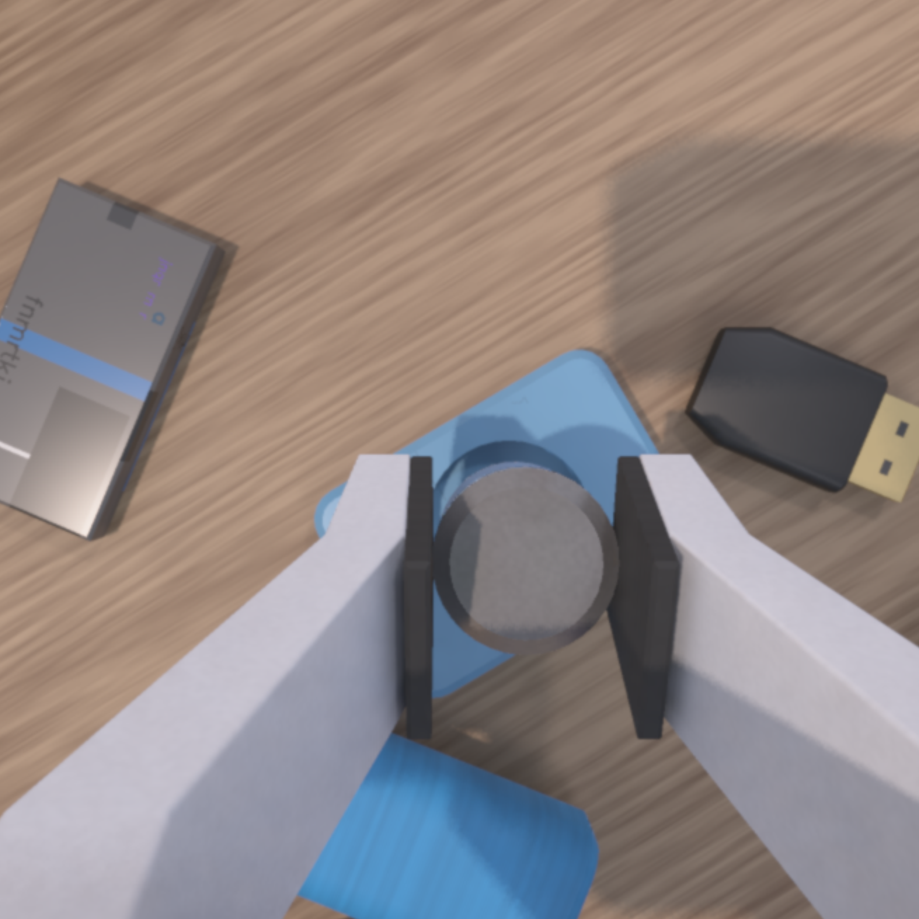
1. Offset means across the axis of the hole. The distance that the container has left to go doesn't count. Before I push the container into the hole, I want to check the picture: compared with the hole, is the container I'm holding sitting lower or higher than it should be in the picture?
lower
